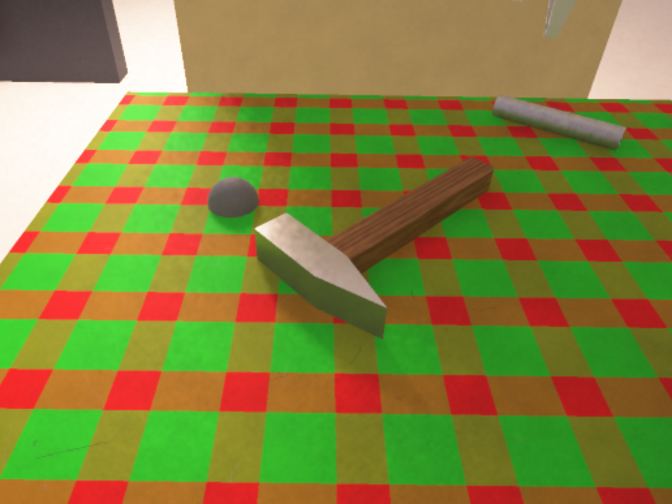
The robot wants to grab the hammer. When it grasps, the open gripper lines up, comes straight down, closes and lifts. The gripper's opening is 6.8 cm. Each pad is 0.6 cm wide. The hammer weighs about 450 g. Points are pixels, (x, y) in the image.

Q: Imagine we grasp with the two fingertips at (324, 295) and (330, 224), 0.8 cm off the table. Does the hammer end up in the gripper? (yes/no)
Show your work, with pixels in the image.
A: Way in: a finger hits the hammer at (329, 277).
Answer: no
